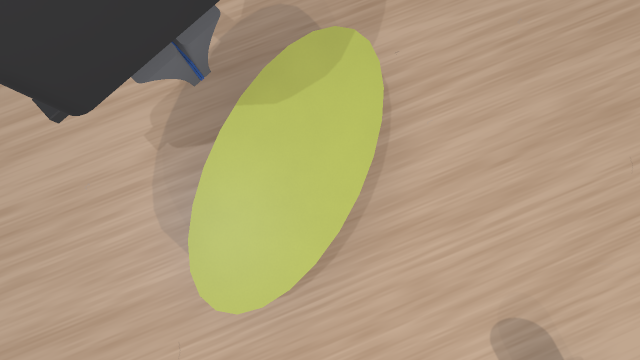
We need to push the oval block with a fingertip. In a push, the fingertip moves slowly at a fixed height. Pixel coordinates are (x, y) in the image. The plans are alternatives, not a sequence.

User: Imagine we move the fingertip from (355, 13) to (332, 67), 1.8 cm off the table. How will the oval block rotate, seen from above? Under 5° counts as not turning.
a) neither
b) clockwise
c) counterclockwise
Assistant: a

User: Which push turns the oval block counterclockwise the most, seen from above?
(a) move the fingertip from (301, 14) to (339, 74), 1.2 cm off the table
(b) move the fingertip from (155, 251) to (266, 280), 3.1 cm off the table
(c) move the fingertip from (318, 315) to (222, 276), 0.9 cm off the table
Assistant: (b)
